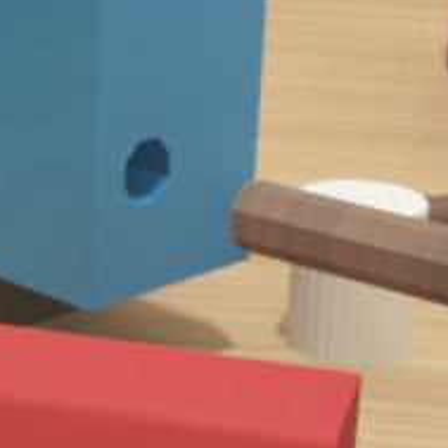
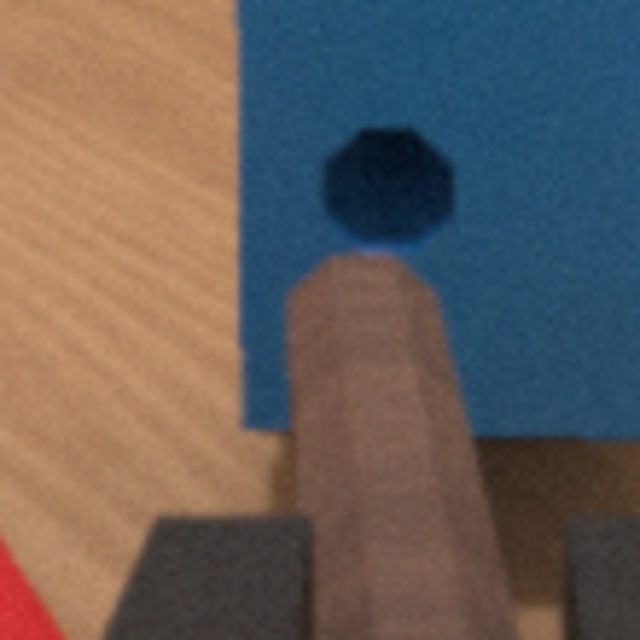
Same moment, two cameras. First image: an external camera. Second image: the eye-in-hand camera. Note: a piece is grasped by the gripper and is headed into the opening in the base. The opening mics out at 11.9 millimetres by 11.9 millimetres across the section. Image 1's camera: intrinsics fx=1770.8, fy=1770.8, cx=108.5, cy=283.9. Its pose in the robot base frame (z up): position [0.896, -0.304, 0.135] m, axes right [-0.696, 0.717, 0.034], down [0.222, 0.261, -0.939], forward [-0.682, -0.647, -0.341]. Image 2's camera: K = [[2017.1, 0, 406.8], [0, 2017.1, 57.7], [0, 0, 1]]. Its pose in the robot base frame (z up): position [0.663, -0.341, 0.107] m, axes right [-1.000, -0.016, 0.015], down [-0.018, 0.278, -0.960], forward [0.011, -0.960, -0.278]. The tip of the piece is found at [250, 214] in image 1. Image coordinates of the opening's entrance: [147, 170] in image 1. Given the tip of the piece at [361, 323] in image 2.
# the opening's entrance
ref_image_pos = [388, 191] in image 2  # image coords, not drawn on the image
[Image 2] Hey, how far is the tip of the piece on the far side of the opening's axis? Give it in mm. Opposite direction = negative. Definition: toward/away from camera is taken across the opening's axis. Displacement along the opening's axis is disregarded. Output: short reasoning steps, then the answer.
Image 2: tip at [361, 323], opening at [388, 191]
Image 1: tip at [250, 214], opening at [147, 170]
Let g be the gap along the axis, d the offset away from image 2's camera, and s the offset to the right in image 2
s ≈ -1.3 mm
In image 2 it looks 10.5 mm out along the axis: 0.34 g + 0.94 d + 0.01 s = 10.5
In image 1 it looks 19.1 mm out along the axis: 0.76 g + 0.2 d + 0.62 s = 19.1
Solving: g = 25.7 mm, d = 1.9 mm
Final answer: 1.9

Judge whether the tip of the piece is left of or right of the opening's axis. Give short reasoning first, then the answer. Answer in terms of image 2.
Tip at [361, 323], opening at [388, 191]
Gap along the axis ≈ 25.7 mm
Pushed straight in, it lands at [372, 208]
Its miss has a component of 14.7 px left
Scale that way ≈ 11.03 px/mm
Offset = 14.7 / 11.03 = 1.3 mm
Final answer: left

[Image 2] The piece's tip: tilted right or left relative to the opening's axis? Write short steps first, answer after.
Tip at [361, 323]
30 mm back along its center line: [389, 511]
If it were straight, that would be at [344, 512]
The difference has a component of 45.3 px right
At about 15.56 px/mm, that's 45.3 / 15.56 = 2.9 mm
Its tail end leans asin(2.9 / 30) = 6° that way, so its tip points left
Final answer: left
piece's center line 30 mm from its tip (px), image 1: [402, 253]
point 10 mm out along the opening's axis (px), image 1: [188, 183]
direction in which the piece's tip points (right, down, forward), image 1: [-0.78, -0.24, 0.58]
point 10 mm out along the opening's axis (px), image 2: [385, 231]
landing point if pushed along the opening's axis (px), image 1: [141, 181]

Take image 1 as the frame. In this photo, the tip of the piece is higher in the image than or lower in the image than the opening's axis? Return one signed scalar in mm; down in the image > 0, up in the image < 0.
2.1

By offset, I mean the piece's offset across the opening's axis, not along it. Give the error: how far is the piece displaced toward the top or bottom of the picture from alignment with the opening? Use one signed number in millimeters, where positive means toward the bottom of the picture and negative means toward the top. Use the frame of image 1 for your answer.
+2.1 mm
